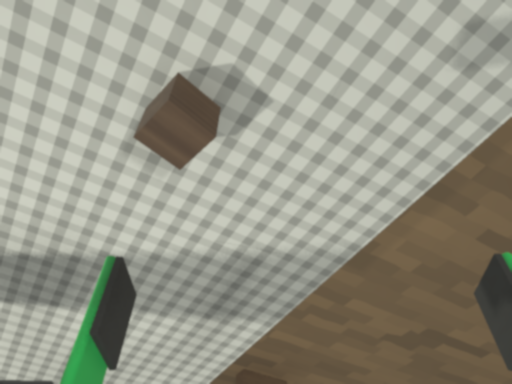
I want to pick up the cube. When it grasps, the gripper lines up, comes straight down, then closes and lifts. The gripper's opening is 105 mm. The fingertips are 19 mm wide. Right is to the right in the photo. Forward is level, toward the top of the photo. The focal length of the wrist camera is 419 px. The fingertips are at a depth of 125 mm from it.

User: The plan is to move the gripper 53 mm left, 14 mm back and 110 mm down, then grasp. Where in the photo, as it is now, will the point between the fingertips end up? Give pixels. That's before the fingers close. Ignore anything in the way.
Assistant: (185, 121)

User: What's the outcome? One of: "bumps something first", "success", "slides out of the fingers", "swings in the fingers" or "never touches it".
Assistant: success

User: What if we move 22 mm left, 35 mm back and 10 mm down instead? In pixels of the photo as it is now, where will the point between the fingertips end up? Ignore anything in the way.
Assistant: (236, 310)

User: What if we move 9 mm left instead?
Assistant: (275, 274)

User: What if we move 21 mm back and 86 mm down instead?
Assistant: (288, 160)

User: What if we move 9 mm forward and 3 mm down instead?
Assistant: (305, 248)

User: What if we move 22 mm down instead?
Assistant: (299, 223)

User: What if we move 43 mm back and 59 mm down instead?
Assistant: (288, 231)

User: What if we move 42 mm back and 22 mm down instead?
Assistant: (292, 295)

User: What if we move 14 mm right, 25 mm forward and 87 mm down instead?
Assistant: (328, 69)
